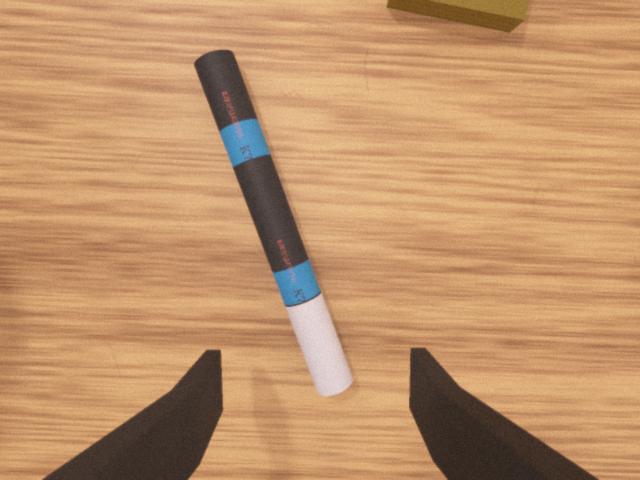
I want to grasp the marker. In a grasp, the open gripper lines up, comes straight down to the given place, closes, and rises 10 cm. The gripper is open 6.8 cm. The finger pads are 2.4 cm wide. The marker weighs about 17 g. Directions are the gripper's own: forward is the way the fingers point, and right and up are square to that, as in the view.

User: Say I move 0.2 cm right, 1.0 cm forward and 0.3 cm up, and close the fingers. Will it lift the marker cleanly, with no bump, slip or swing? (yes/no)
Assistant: no

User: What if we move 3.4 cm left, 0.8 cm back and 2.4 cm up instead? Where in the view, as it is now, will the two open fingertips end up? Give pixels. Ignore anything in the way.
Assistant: (111, 324) and (316, 322)

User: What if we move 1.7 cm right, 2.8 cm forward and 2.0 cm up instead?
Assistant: (276, 303) and (434, 302)
